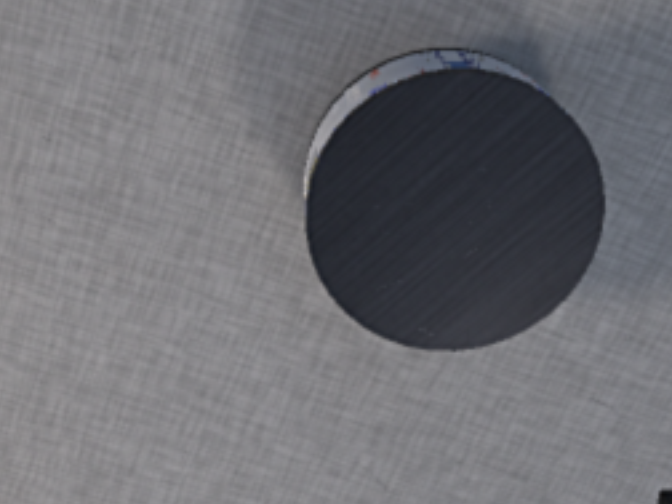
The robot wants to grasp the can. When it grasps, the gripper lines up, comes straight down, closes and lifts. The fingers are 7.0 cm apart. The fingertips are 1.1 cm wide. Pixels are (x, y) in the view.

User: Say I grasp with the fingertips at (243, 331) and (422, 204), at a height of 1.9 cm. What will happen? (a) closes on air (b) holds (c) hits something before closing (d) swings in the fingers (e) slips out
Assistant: c
